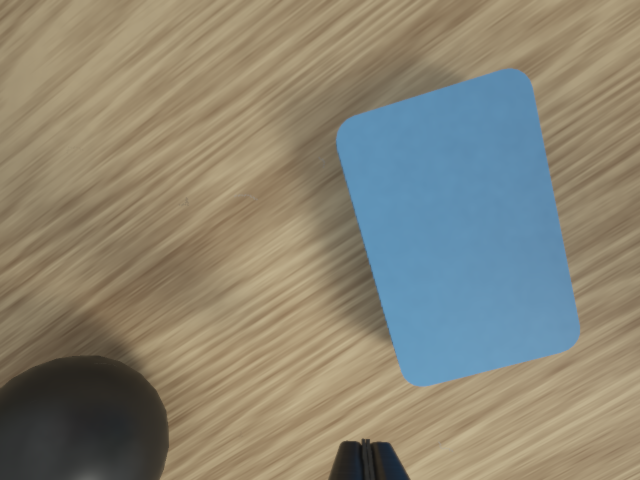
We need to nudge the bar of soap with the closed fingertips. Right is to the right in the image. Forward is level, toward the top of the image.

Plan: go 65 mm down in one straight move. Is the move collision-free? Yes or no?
No
